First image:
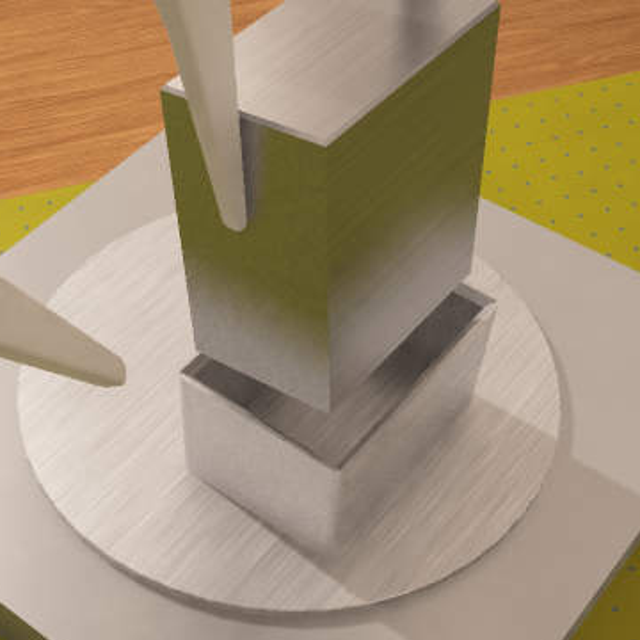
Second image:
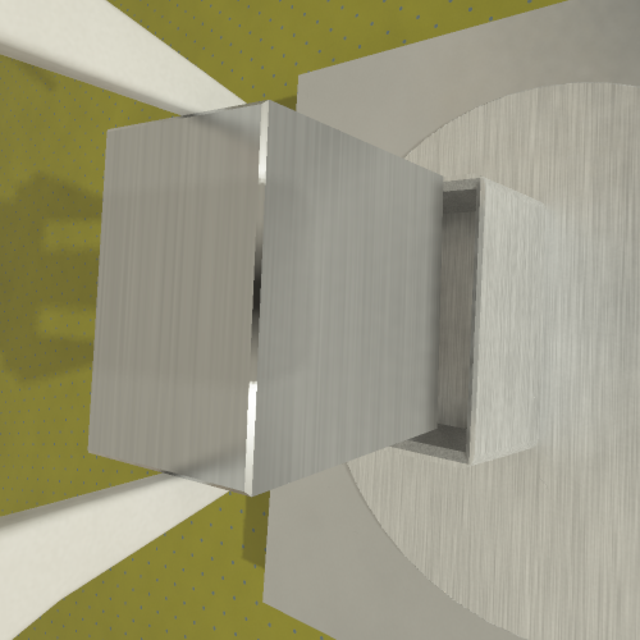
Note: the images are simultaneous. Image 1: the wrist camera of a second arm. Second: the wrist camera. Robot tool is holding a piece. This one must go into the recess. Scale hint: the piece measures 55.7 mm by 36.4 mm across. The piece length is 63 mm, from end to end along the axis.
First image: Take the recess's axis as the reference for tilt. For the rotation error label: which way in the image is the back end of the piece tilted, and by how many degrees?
Left, 5°

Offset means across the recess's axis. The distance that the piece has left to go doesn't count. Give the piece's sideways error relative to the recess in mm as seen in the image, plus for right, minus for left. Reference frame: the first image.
-2 mm

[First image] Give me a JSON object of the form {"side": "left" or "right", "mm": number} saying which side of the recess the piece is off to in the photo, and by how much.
{"side": "left", "mm": 2}

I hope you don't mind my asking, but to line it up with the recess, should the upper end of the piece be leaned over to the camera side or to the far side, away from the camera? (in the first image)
Camera side

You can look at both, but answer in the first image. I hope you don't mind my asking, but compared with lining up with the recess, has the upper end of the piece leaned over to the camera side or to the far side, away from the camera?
Far side

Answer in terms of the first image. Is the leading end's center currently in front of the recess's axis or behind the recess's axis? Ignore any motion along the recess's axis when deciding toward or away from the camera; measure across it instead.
In front
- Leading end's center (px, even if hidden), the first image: [335, 313]
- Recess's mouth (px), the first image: [341, 335]
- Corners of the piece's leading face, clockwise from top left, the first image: [200, 352], [341, 227], [466, 275], [328, 414]
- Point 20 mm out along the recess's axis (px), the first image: [348, 271]
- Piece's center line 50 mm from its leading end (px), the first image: [334, 107]
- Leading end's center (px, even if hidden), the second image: [370, 298]
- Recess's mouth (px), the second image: [392, 313]
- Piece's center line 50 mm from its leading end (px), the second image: [224, 292]
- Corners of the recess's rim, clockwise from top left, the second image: [337, 199], [472, 187], [461, 453], [323, 423]
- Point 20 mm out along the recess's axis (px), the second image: [341, 310]
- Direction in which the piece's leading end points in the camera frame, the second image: [0.55, 0.07, 0.83]
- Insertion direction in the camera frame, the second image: [0.65, 0.11, 0.75]
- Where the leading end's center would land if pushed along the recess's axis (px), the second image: [394, 300]
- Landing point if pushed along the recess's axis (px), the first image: [332, 343]

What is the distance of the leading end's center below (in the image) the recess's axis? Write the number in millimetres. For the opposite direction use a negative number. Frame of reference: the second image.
-3
